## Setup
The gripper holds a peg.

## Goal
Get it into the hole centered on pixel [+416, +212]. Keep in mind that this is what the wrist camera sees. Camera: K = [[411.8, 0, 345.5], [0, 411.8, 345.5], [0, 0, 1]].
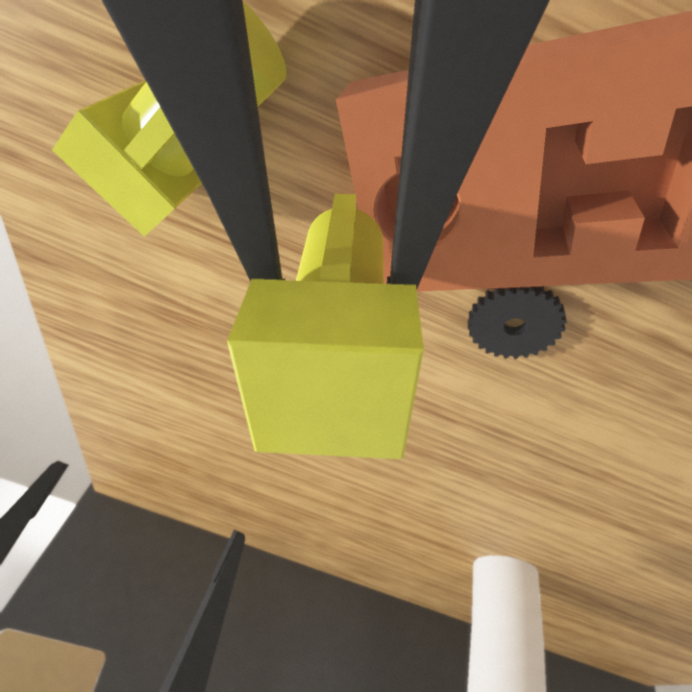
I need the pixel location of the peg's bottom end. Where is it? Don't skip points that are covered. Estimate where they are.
(345, 243)

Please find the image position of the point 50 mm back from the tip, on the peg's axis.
(336, 317)

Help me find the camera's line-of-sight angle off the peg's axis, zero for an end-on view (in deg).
29°

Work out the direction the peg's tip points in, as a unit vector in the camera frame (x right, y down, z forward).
[0.05, -0.68, 0.73]

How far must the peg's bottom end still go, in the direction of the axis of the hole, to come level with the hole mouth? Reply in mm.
13 mm

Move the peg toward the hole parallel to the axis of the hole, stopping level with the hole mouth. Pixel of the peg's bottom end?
(351, 228)

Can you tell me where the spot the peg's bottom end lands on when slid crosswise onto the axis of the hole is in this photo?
(413, 227)

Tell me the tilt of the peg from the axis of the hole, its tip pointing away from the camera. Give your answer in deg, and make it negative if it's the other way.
5

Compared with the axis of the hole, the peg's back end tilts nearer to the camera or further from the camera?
nearer

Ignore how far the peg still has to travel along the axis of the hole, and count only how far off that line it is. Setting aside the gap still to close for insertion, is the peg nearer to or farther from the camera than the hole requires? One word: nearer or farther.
farther

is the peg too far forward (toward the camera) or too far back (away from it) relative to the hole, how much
too far back, 17 mm

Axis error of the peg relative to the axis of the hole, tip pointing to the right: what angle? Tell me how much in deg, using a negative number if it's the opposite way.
-9

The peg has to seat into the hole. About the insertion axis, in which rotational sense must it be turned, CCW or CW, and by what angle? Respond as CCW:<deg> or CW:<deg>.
CCW:13

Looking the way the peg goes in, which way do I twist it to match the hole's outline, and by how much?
Counterclockwise, 13°
